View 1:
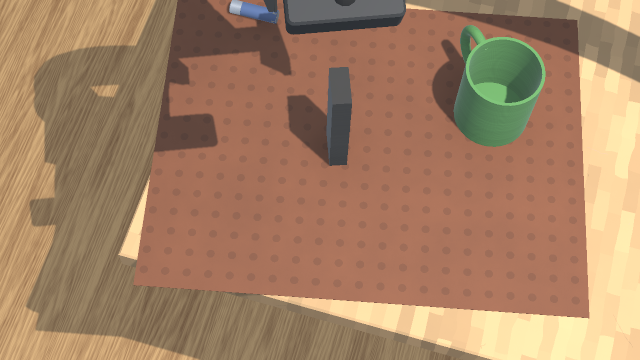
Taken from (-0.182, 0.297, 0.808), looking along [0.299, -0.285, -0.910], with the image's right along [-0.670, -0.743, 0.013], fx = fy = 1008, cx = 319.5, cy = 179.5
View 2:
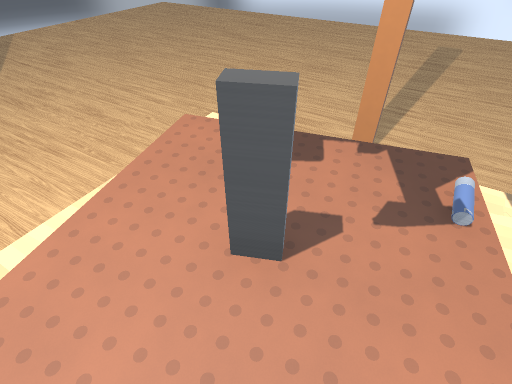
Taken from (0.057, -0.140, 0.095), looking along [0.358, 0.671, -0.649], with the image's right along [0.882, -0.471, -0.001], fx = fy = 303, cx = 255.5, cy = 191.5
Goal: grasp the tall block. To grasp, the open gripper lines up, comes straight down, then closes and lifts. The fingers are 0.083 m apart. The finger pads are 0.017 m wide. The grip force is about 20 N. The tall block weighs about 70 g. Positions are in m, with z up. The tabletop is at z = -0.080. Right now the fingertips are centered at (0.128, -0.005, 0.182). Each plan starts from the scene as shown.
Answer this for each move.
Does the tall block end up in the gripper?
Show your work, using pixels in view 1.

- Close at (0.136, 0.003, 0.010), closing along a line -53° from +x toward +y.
Open fingertips: (306, 148) and (324, 69)
Their height above the table: 0.090 m
Way in: clear.
The fingers overlap it by 0.034 m from their tips.
They only catch its edge, so the first finger pushes it aside.
Answer: No

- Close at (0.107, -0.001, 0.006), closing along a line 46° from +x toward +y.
Open fingertips: (294, 127) and (387, 130)
Their height above the table: 0.086 m
Way in: clear.
The fingers overlap it by 0.038 m from their tips.
Width at the pads: 0.017 m
Once gripped, the pads press on it head-on.
Weight: about 70 g
Center of mass: (338, 118), 0.018 m horizontally from the middle of where it's gripped
The pads can hold that.
Answer: Yes

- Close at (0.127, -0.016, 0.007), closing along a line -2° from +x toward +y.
Open fingertips: (307, 73) and (367, 135)
Their height above the table: 0.087 m
Way in: clear.
The fingers overlap it by 0.037 m from their tips.
Width at the pads: 0.039 m
Once gripped, the pads press on it head-on.
Weight: about 70 g
Center of mass: (338, 118), 0.000 m horizontally from the middle of where it's gripped
The pads can hold that.
Answer: Yes

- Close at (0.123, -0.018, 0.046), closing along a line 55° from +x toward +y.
Open fingertips: (295, 88) and (390, 79)
Their height above the table: 0.126 m
Way in: clear.
Between the pads: nothing. They close 0.002 m short of it.
Answer: No
